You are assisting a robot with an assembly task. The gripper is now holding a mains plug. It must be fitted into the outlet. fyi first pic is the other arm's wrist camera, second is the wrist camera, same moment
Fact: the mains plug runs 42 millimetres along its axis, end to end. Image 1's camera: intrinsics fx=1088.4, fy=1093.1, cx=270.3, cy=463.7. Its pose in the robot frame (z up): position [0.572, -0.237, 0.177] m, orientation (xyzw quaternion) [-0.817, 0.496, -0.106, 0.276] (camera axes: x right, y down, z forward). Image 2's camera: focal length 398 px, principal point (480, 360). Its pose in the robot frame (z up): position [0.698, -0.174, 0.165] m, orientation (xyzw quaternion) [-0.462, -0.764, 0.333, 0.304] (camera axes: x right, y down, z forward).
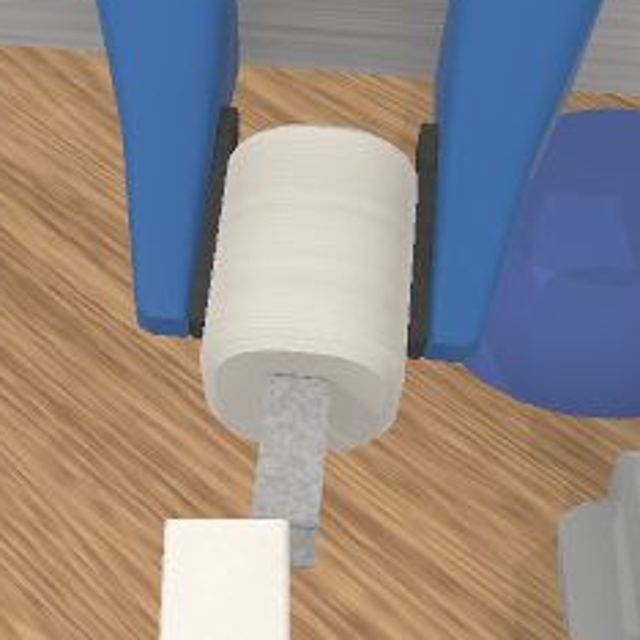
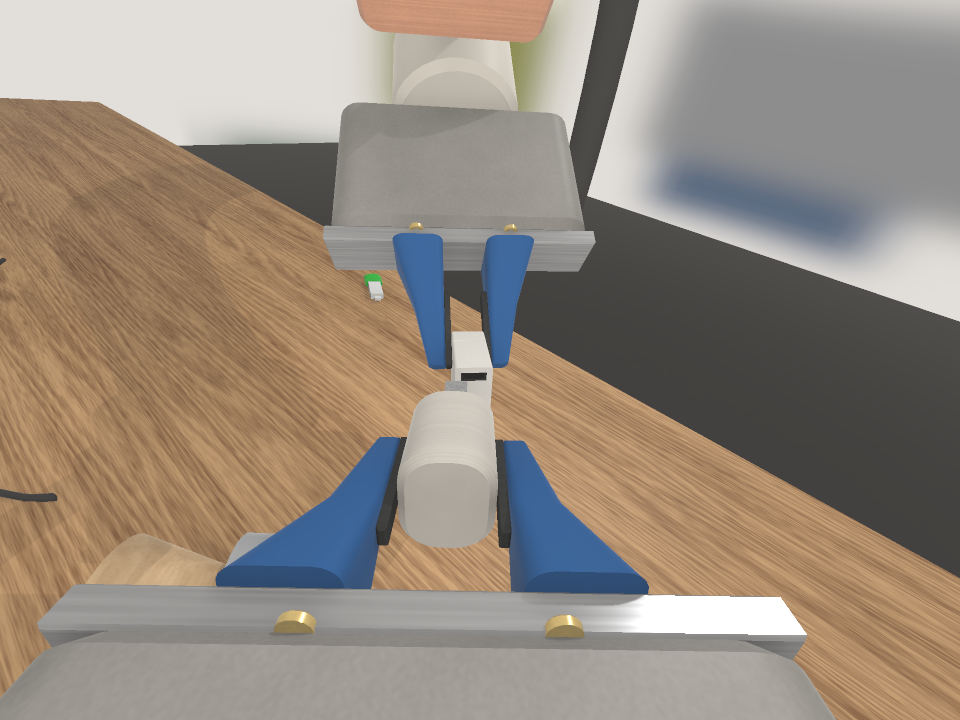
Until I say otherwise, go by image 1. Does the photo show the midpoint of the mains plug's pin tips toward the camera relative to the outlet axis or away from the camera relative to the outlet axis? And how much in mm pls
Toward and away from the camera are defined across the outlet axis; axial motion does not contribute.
1.0 mm away
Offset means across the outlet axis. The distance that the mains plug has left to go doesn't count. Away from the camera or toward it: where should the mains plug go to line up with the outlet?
Toward it
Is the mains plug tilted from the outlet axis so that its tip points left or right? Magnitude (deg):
6° left
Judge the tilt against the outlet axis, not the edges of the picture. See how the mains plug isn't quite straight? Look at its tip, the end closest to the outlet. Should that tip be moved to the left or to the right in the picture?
Right
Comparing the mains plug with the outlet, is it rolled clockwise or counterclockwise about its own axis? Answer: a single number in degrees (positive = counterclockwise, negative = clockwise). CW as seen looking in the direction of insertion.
0
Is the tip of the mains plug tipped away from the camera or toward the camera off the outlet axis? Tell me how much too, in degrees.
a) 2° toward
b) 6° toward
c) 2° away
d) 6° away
d
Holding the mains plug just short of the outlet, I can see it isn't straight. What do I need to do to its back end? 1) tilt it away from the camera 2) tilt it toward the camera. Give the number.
1
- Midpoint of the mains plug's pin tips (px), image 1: (284, 546)
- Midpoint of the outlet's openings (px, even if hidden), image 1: (230, 560)
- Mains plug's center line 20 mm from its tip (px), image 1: (303, 366)
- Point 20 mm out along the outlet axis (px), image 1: (233, 384)
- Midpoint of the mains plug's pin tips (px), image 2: (456, 401)
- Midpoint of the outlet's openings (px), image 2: (473, 394)
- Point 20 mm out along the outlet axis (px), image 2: (480, 439)
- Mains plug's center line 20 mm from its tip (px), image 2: (452, 442)
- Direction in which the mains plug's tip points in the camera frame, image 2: [-0.01, -0.43, 0.90]
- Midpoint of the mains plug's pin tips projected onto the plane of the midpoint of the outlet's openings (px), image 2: (455, 397)
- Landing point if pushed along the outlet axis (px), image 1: (284, 564)
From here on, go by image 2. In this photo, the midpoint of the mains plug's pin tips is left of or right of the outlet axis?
Left
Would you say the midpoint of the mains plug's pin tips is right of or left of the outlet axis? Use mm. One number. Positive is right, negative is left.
-5.4
